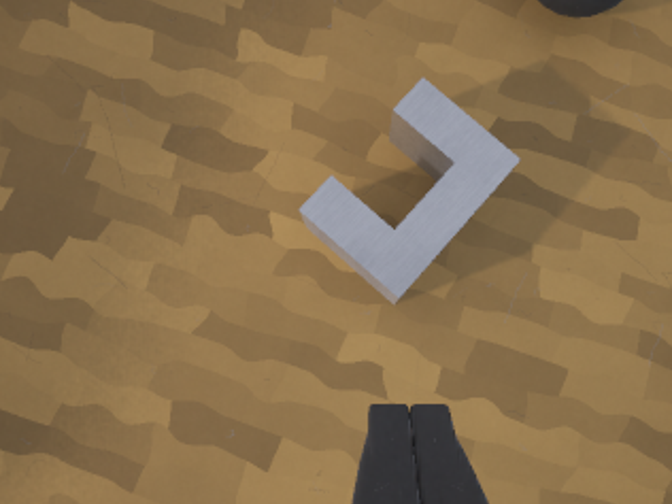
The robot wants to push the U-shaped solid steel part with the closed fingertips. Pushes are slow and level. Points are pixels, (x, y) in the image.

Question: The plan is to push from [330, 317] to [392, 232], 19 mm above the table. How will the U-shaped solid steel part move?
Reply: It slides along with almost no turn.

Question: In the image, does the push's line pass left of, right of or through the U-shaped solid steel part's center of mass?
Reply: Through it

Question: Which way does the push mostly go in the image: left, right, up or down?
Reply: up
